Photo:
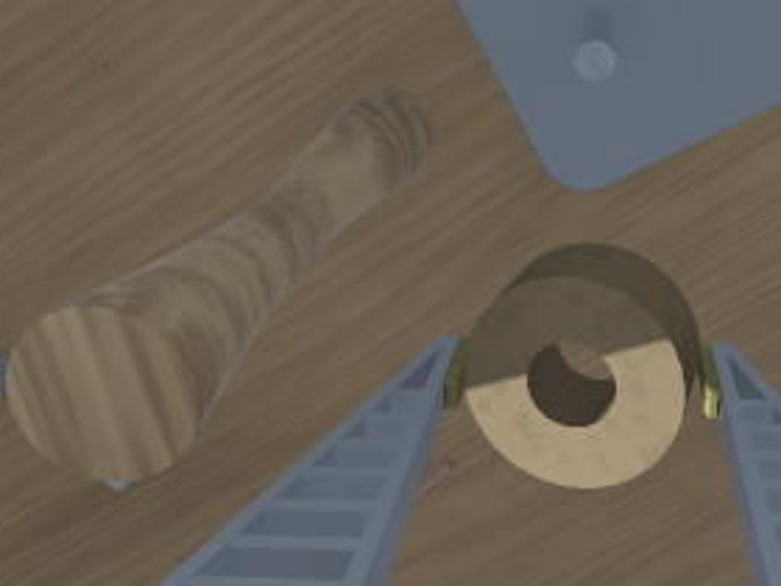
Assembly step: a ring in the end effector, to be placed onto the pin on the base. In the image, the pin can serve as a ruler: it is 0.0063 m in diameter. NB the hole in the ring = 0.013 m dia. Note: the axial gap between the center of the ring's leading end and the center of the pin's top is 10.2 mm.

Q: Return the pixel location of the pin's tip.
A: [595, 61]

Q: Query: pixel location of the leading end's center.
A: [597, 341]

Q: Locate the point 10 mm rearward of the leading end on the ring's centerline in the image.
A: [581, 367]

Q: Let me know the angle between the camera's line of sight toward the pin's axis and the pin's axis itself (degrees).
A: 7.9°

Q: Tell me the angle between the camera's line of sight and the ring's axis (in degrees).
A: 26.4°

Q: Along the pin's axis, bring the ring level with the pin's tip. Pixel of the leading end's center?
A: [598, 315]

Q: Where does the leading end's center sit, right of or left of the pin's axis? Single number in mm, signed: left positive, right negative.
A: -3.2

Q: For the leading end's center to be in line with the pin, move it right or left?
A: Left

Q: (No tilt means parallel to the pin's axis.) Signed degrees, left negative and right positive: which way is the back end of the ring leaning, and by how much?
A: -12.3°

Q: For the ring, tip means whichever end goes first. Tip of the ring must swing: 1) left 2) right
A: 1

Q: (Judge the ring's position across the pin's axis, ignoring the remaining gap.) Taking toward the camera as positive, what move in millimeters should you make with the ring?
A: 42.0 mm

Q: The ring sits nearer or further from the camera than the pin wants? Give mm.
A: Further, 42.0 mm.
